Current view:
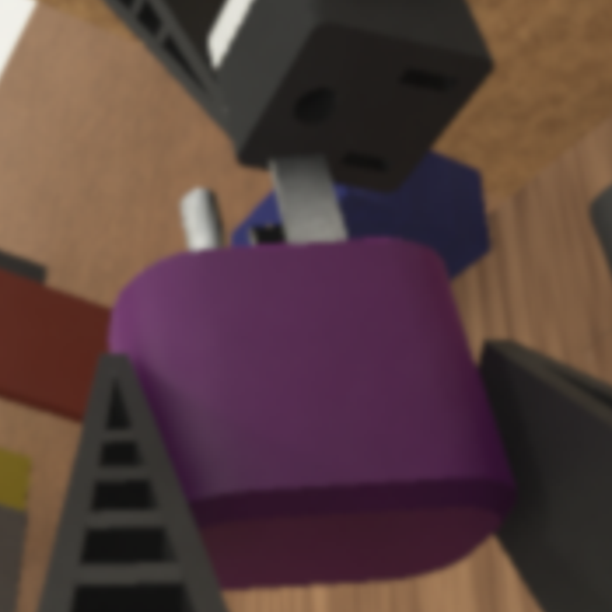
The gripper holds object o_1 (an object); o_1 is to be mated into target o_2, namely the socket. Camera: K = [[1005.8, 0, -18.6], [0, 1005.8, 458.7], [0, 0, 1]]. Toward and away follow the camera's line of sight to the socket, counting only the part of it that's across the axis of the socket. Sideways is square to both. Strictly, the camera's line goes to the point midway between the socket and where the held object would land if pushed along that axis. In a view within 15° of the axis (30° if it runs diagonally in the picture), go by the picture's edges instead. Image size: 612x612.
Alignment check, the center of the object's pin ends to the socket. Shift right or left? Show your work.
Tip at (244, 196), socket at (359, 115)
Gap along the axis ≈ 2.5 mm
Pushed straight in, it lands at (241, 182)
Its miss has a component of 132.1 px left
Scale that way ≈ 8.54 px/mm
Offset = 132.1 / 8.54 = 15.5 mm
Answer: Right
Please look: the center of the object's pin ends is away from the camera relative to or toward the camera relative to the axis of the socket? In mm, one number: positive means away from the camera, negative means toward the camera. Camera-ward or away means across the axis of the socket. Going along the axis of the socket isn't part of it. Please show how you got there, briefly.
Tip at (244, 196), socket at (359, 115)
Gap along the axis ≈ 2.5 mm
Pushed straight in, it lands at (241, 182)
Its miss has a component of 24.0 px away from the camera
Scale that way ≈ 5.77 px/mm
Offset = 24.0 / 5.77 = 4.2 mm
Answer: +4.2
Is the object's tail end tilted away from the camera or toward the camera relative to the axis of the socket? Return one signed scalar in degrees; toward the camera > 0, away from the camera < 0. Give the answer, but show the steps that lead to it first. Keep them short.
If it were straight, the object would be seen about 46° from end-on
It's seen about 51° from end-on
Its tail end leans 51 - 46 = 5° away from the camera, so its tip points toward the camera
Answer: -5
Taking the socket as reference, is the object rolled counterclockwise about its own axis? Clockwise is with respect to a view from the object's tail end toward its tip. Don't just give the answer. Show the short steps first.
Across its tip, its midline runs from (180, 200) to (307, 192)
Matched to the socket, that would run from (185, 187) to (300, 204)
So it's rolled about 16° counterclockwise
Answer: Yes
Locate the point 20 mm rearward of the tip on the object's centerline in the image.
(272, 324)
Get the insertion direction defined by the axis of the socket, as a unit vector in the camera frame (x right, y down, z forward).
[-0.02, -0.85, 0.52]
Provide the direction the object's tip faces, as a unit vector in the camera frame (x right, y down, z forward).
[-0.05, -0.89, 0.45]
